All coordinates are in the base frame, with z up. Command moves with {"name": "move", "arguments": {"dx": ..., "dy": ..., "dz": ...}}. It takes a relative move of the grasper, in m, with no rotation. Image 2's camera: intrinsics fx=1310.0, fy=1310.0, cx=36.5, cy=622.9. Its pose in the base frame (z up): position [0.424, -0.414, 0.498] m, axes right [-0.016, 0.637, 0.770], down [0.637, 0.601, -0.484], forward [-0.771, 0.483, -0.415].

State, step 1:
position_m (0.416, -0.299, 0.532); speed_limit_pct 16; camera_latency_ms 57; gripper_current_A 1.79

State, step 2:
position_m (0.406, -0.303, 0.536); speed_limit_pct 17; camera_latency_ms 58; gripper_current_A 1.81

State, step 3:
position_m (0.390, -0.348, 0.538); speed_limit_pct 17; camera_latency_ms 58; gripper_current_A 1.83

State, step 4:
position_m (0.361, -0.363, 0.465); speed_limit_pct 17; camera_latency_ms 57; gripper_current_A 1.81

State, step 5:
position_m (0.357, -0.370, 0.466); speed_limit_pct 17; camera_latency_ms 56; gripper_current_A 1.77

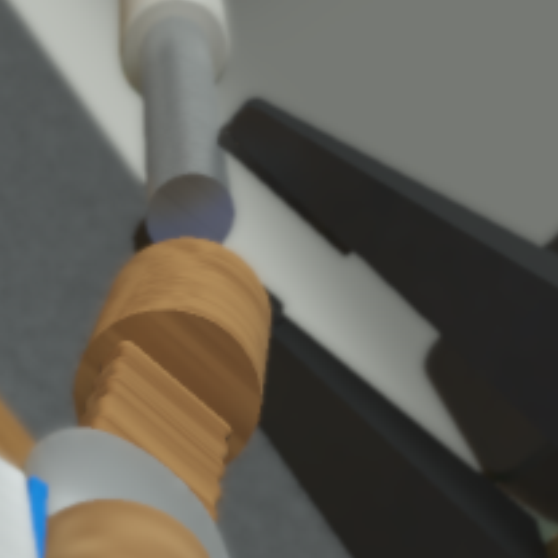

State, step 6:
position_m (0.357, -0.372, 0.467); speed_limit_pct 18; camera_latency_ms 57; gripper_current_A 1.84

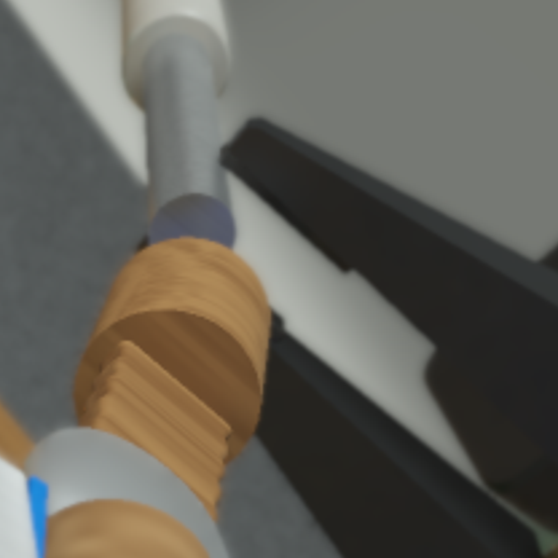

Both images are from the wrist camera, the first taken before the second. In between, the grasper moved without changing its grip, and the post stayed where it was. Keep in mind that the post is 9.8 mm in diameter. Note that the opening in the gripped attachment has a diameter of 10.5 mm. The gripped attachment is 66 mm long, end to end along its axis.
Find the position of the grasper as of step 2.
(0.406, -0.303, 0.536)

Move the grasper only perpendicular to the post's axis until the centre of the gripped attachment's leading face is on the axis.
{"name": "move", "arguments": {"dx": 0.000, "dy": 0.002, "dz": 0.000}}

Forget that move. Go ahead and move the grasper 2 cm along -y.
{"name": "move", "arguments": {"dx": 0.000, "dy": -0.020, "dz": 0.000}}
